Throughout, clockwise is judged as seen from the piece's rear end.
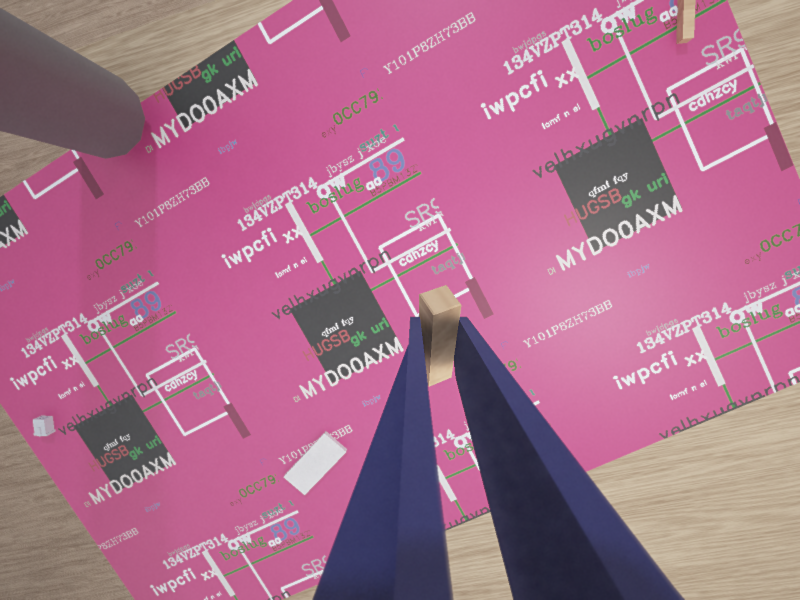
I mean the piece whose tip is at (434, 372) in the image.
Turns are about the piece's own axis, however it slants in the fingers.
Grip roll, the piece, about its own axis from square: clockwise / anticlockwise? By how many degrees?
25 deg anticlockwise
